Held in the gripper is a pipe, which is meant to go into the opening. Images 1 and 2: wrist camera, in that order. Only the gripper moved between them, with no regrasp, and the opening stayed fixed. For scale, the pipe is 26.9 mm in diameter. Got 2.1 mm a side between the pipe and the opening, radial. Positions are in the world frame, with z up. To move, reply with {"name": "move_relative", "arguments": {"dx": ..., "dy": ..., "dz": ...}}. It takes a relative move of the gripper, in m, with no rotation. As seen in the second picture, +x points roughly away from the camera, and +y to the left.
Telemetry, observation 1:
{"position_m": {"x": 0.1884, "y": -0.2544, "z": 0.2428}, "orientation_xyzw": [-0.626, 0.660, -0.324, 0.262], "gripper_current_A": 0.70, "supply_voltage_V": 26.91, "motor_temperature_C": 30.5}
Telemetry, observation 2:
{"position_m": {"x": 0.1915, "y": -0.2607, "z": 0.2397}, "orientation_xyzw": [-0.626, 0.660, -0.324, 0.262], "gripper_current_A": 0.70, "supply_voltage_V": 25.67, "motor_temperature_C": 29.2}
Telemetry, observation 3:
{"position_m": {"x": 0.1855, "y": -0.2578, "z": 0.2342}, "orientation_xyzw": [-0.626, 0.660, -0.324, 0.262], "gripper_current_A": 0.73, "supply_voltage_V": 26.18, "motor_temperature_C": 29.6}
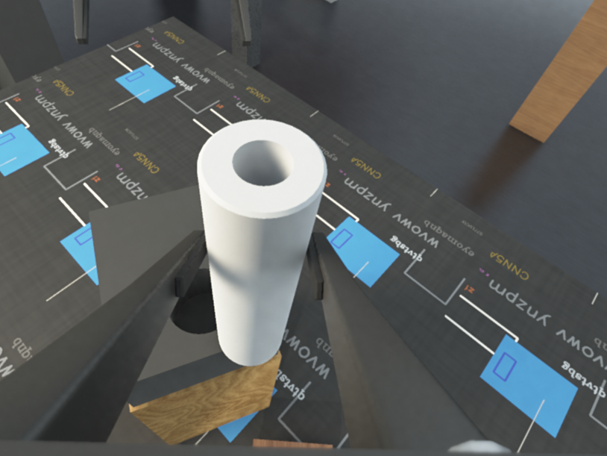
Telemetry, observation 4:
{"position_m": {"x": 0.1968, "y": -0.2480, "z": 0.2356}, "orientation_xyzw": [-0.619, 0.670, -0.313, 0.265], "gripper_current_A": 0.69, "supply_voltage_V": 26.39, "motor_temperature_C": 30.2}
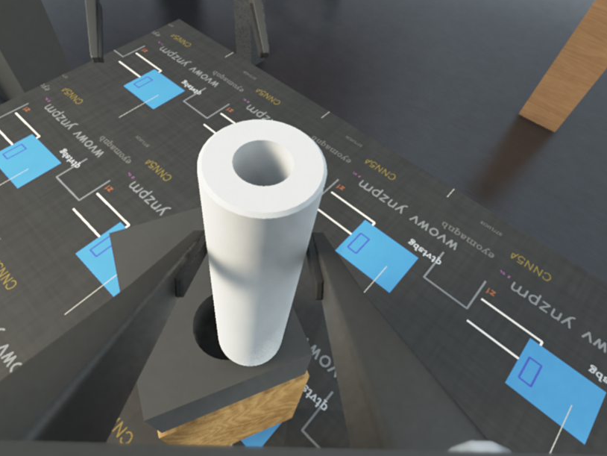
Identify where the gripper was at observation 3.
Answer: {"x": 0.1855, "y": -0.2578, "z": 0.2342}
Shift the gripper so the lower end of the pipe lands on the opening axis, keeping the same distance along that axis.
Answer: {"name": "move_relative", "arguments": {"dx": 0.0061, "dy": 0.0094, "dz": 0.0000}}
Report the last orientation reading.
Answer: [-0.619, 0.670, -0.313, 0.265]
